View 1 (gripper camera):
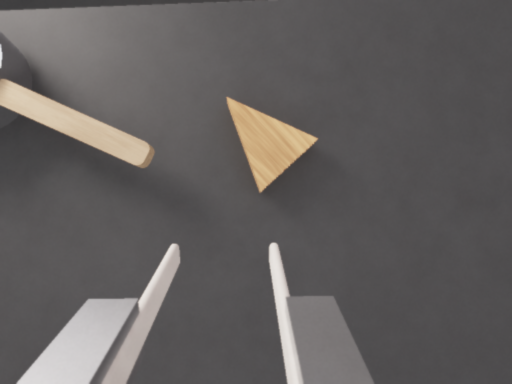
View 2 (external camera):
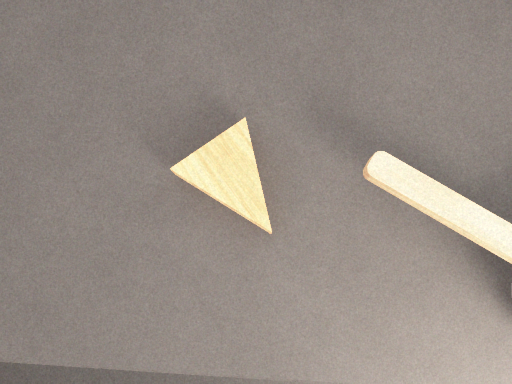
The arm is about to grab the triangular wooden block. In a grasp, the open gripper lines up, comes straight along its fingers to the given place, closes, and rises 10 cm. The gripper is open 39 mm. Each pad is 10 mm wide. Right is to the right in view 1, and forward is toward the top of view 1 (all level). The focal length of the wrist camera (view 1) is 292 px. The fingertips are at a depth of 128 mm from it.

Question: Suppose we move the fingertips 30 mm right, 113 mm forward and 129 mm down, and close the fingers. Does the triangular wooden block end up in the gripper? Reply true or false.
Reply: false

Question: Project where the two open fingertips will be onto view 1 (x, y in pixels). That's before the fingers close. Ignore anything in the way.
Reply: [248, 109] and [291, 110]

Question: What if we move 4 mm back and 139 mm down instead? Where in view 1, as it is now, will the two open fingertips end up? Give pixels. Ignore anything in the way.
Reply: [215, 238] and [258, 238]

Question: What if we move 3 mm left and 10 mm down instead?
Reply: [177, 250] and [260, 250]

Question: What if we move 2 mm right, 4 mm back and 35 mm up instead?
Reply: [161, 279] and [285, 278]

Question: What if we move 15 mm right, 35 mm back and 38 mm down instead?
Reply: [221, 308] and [291, 306]
